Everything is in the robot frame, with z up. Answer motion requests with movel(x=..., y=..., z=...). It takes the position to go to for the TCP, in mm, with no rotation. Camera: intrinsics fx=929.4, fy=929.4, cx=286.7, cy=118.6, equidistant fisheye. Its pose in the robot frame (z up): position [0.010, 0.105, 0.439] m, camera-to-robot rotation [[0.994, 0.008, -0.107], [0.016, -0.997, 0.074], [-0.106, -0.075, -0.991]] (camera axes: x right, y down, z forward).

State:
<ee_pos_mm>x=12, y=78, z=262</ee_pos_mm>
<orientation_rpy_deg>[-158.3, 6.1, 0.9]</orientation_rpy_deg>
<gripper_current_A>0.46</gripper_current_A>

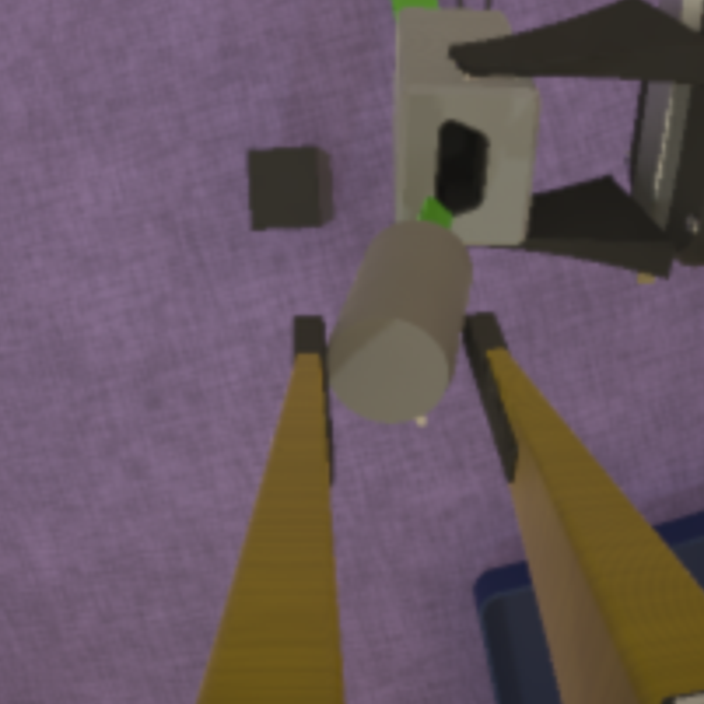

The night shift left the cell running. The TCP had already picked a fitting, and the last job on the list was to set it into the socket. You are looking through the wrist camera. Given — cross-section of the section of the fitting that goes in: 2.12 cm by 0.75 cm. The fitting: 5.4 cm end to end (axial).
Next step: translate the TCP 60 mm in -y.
movel(x=12, y=18, z=262)
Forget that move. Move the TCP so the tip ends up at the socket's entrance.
movel(x=20, y=93, z=256)
